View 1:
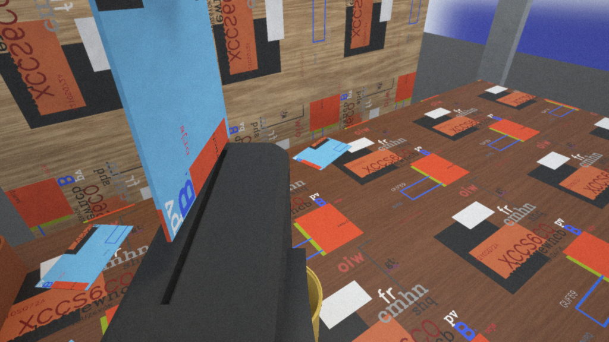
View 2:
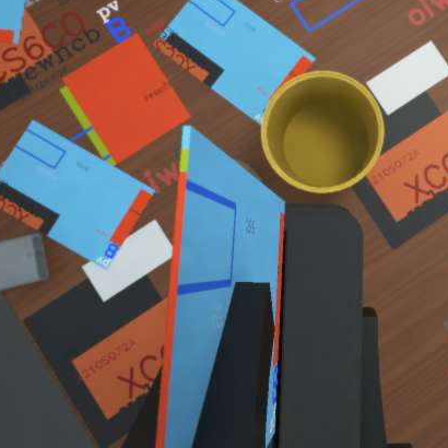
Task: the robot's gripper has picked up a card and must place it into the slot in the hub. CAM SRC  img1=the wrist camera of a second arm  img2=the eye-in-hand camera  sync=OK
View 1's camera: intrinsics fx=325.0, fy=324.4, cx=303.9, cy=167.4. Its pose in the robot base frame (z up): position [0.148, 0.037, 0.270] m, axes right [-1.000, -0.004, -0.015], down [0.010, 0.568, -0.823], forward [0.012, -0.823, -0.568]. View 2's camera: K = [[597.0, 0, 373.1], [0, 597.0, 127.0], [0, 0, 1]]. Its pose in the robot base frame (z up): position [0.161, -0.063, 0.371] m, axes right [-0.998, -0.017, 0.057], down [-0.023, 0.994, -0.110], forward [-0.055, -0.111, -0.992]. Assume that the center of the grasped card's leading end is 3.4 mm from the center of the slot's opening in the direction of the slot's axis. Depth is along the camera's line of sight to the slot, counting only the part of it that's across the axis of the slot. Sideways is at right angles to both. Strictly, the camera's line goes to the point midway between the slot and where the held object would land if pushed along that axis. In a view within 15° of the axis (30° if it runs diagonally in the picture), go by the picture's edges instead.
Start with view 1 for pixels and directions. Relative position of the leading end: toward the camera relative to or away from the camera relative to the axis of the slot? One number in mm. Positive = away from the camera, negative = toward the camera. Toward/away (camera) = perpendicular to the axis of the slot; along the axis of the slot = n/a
7.5
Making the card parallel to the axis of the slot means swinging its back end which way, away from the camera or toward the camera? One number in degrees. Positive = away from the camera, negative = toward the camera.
-7
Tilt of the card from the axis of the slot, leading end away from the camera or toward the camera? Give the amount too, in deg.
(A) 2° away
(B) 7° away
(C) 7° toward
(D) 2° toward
C
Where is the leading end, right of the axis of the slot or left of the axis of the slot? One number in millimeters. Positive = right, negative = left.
2.8
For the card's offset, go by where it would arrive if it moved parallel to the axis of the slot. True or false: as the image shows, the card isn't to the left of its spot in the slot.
True
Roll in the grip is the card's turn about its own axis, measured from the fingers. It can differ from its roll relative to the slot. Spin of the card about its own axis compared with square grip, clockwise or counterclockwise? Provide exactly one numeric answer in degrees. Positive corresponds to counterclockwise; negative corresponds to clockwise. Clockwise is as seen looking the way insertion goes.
0
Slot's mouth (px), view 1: x=202, y=204
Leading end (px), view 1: x=207, y=175
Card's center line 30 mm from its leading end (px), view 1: x=181, y=58
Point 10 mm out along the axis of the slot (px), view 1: x=194, y=172
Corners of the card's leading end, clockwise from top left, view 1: x=226, y=137, x=229, y=137, x=174, y=238, x=170, y=238
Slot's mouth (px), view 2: x=278, y=342
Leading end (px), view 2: x=278, y=312
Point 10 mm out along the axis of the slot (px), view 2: x=275, y=353
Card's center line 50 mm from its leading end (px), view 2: x=236, y=335
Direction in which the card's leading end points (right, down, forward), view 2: [-0.02, 0.22, 0.97]
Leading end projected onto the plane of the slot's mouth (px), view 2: x=279, y=309
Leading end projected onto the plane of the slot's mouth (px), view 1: x=209, y=185
